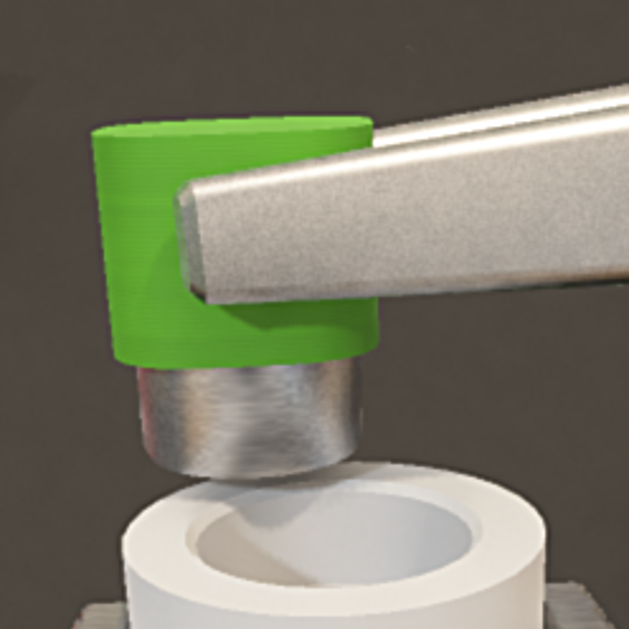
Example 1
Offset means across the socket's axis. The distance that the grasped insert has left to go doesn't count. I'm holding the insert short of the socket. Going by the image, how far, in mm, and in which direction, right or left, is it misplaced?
7.9 mm, left
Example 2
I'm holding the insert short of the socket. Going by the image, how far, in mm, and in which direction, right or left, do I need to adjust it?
7.9 mm, right
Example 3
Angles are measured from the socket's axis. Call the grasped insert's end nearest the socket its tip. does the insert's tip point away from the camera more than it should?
no
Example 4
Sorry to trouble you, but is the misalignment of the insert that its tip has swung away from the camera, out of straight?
No
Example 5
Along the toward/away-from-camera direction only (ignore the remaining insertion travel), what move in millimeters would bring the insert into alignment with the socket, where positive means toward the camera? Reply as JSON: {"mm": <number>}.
{"mm": 18.8}
